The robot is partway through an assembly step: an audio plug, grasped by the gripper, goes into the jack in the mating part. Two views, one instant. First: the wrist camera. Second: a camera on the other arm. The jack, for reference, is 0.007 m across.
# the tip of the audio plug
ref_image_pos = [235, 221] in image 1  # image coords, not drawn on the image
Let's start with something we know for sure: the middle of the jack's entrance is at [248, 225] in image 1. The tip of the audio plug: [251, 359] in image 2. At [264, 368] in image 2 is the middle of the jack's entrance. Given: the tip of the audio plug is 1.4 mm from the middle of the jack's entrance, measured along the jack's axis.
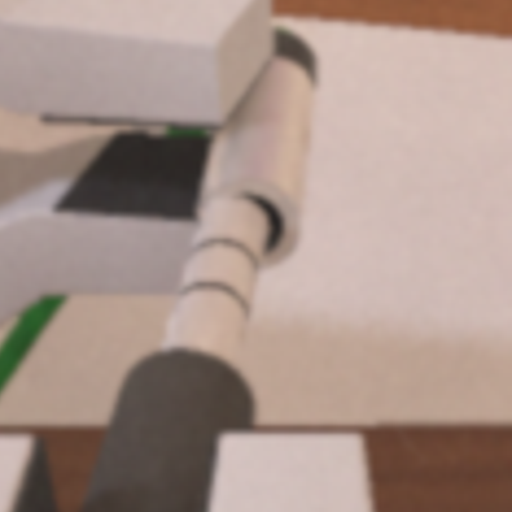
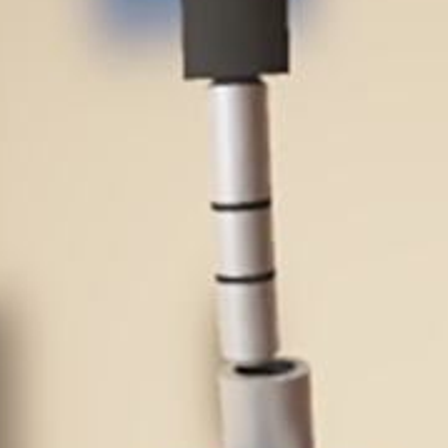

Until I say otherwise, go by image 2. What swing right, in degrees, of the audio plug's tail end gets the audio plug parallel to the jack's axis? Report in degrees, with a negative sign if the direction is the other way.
1
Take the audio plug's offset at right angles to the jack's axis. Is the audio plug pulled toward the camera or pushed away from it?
pulled
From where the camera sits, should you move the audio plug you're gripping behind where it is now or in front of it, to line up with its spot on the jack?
Behind
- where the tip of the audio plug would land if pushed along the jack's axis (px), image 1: [237, 214]
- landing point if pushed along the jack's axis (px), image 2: [252, 371]
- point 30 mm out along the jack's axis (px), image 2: [253, 89]
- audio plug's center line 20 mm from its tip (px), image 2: [240, 174]
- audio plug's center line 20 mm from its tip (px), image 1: [205, 335]
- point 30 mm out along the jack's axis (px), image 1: [219, 407]
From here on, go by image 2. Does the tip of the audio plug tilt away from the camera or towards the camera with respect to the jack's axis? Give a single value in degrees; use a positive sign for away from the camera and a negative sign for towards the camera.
2
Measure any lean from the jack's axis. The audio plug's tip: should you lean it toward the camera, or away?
toward
